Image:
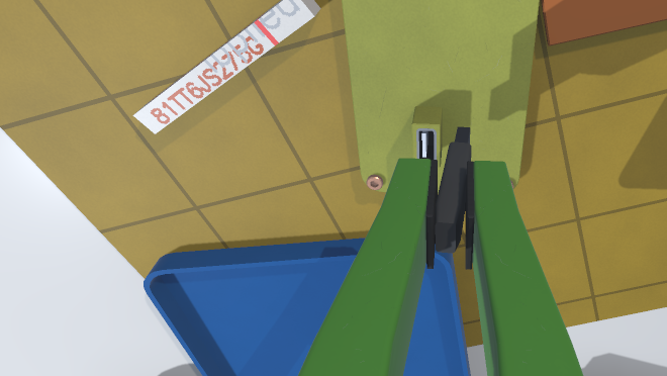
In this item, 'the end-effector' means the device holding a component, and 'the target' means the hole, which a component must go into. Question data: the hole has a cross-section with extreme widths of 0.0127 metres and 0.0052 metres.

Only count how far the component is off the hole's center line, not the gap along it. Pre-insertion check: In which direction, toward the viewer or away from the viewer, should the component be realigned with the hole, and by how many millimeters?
Away from the viewer, 3.5 mm
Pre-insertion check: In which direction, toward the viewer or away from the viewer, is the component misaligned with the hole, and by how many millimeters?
Toward the viewer, 3.5 mm
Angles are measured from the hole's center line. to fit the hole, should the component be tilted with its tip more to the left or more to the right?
left
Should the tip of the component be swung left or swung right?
It should be swung left.
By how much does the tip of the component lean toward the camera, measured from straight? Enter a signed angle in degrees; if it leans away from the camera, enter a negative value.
2°
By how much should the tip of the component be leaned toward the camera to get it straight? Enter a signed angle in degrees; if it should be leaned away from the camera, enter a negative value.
-2°
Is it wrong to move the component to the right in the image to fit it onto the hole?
Yes
